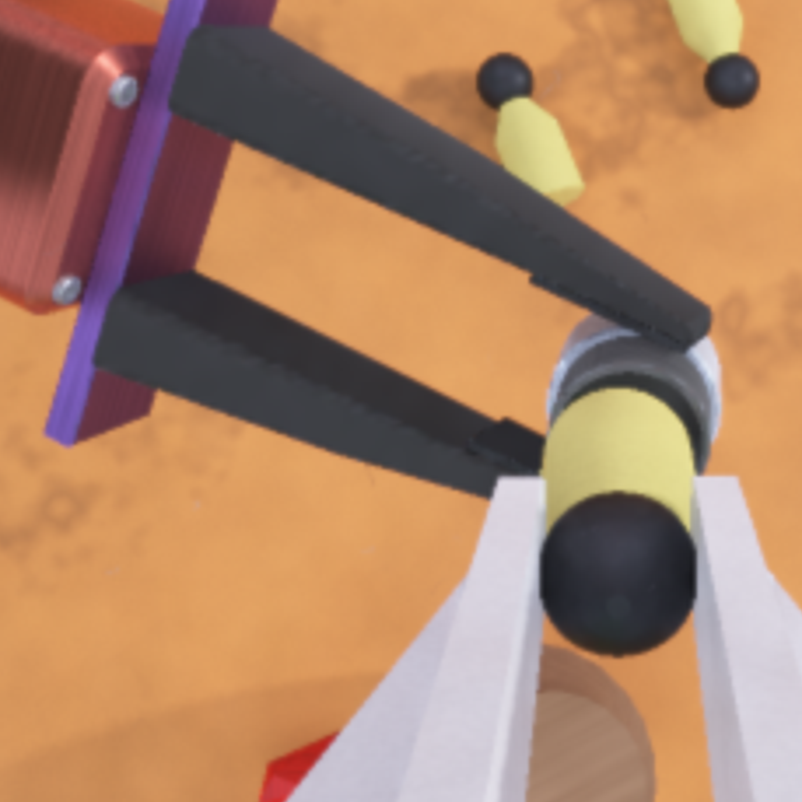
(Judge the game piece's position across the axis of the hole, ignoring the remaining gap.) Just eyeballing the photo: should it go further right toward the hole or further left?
It should go further right.
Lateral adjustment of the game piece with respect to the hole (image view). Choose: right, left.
Right
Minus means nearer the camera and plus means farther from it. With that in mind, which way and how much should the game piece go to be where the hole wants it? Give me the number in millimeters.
+2.7 mm
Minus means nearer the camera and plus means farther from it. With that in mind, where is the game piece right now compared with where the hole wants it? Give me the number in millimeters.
-2.7 mm
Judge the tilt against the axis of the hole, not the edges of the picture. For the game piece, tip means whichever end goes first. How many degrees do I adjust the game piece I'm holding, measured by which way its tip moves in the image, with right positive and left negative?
3°
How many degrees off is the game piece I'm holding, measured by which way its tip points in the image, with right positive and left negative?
-3°
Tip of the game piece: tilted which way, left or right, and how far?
3° to the left
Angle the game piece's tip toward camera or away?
toward
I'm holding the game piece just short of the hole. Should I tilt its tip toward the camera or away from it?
Toward the camera.
